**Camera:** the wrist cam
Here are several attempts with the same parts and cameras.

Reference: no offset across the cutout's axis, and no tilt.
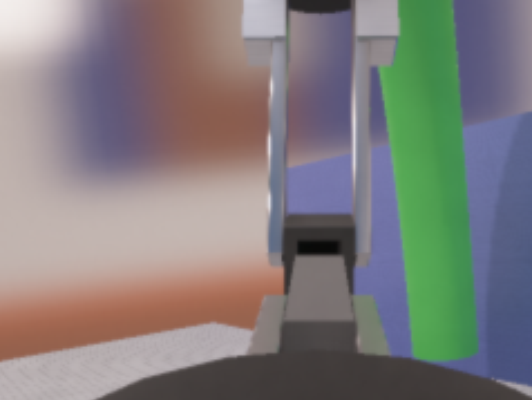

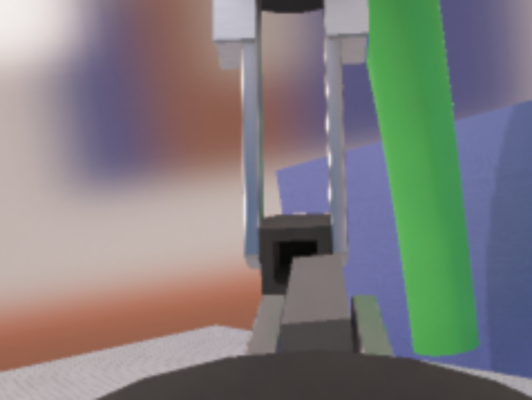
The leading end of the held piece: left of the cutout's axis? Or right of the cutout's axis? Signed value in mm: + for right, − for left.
9
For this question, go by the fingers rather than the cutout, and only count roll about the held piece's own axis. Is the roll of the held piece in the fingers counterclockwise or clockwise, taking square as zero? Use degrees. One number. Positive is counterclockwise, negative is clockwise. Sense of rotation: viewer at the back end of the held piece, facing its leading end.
6
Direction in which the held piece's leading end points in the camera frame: [0.03, -0.29, 0.96]
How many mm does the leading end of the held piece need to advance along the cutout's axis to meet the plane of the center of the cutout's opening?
Can't tell exactly when looking along the axis: about 22 to 49 mm. A look from the side would settle it.

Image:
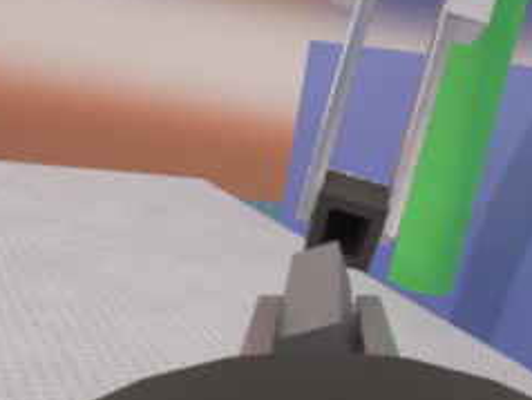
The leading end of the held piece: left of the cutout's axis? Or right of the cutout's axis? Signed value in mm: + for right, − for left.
-7
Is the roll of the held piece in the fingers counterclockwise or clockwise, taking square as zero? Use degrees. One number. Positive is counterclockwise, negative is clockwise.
17
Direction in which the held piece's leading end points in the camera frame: [0.04, -0.35, 0.94]
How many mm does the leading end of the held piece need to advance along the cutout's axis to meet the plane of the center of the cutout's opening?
Can't tell exactly from this far: about 33 to 61 mm. A closer look would settle it.

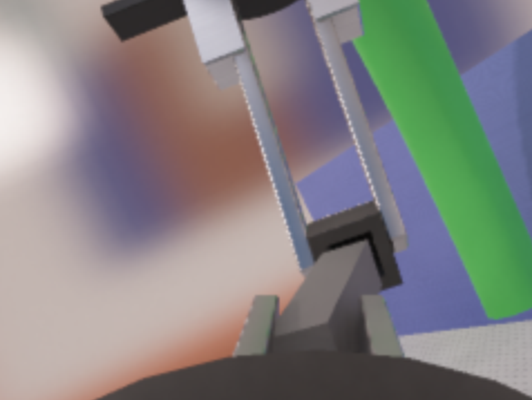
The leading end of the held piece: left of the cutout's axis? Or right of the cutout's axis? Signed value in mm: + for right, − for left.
-2
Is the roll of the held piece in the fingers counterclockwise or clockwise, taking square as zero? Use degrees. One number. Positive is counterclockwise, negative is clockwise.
20
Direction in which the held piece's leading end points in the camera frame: [0.20, -0.35, 0.91]
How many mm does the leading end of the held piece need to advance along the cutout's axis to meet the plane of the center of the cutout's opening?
Can't tell exactly when looking along the axis: about 5 to 30 mm. A look from the side would settle it.

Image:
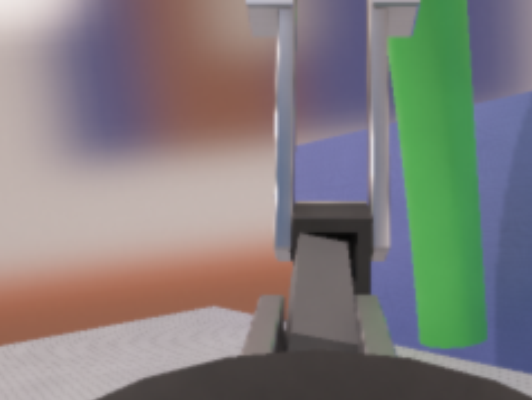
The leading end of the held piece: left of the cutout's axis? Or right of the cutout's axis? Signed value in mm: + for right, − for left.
-4
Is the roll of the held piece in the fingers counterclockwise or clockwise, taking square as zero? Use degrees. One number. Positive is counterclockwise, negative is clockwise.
-11
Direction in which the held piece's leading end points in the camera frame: [0.02, -0.41, 0.91]
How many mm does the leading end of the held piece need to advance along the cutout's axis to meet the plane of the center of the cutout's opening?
Can't tell exactly when looking along the axis: about 0 to 22 mm. A look from the side would settle it.

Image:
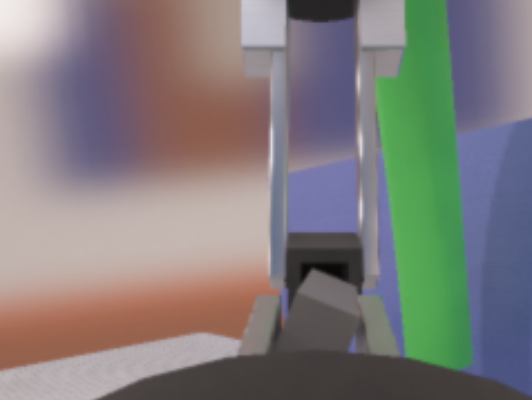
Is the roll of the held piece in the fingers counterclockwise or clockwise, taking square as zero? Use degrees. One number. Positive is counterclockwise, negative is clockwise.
-22
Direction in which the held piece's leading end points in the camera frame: [0.06, -0.16, 0.99]
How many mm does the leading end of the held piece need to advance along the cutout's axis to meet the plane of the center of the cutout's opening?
Can't tell exactly when looking along the axis: about 6 to 32 mm. A look from the side would settle it.
